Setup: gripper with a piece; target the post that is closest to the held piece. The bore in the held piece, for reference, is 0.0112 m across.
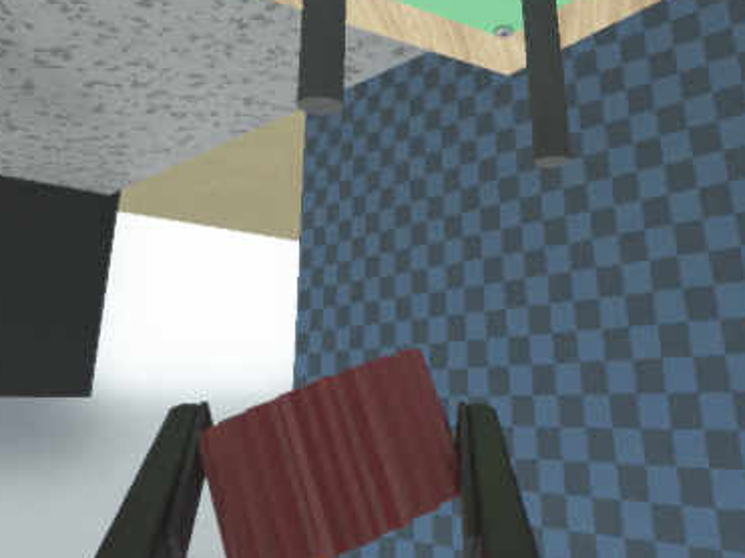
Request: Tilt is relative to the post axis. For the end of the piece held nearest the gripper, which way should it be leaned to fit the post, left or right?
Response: left
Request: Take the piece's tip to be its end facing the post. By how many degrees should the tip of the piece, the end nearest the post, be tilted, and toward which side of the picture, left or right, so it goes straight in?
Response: 20.1° to the right
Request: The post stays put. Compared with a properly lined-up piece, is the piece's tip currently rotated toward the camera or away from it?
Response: The tip is rotated 3.2° away from the camera.
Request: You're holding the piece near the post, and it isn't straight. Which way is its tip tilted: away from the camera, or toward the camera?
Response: away
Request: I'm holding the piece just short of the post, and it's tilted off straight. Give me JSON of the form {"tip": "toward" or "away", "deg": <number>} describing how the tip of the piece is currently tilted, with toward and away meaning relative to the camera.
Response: {"tip": "away", "deg": 3.2}
